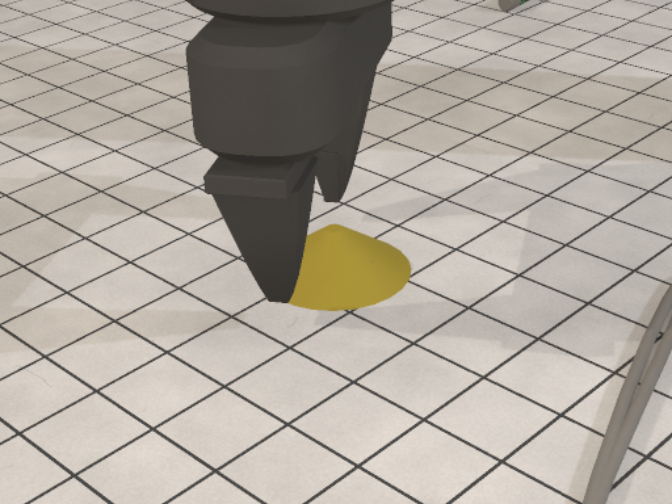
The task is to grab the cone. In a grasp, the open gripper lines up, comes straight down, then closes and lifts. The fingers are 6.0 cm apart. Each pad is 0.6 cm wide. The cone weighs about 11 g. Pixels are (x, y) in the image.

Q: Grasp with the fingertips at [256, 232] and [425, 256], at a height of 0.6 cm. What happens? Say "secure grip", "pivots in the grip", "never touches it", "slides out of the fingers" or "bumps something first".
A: slides out of the fingers
